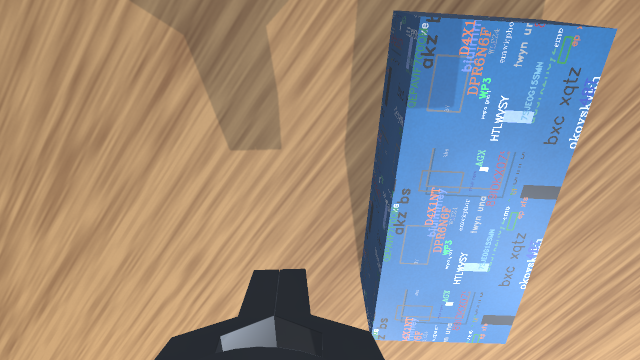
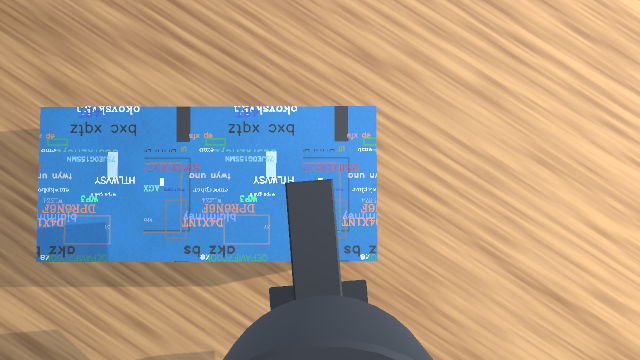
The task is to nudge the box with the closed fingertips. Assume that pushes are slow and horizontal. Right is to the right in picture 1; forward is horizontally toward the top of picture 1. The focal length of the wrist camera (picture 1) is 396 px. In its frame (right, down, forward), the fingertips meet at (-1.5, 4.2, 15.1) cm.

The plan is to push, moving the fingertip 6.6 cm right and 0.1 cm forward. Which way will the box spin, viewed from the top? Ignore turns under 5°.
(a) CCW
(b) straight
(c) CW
a

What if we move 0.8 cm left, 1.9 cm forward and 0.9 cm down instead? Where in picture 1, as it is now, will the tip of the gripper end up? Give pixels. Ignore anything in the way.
(260, 236)

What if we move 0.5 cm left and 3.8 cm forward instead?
(262, 202)
